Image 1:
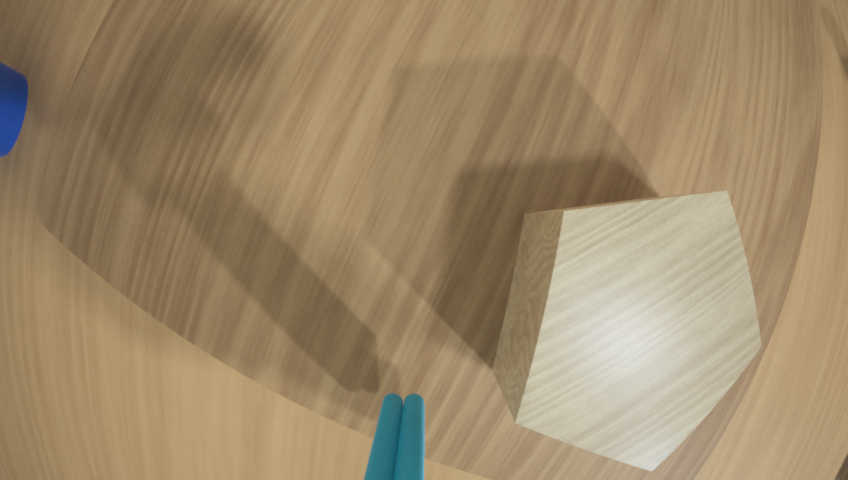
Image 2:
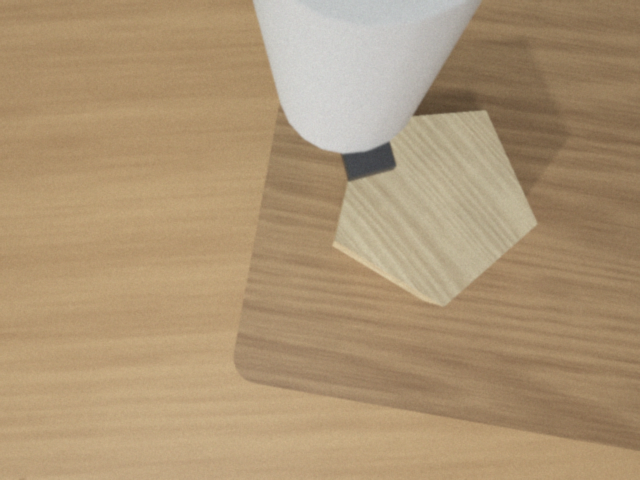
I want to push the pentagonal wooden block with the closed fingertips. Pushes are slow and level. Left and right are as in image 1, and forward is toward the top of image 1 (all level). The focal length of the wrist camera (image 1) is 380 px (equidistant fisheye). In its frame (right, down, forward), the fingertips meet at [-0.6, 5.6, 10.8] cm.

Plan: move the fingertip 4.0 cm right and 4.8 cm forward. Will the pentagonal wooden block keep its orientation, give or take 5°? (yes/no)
no
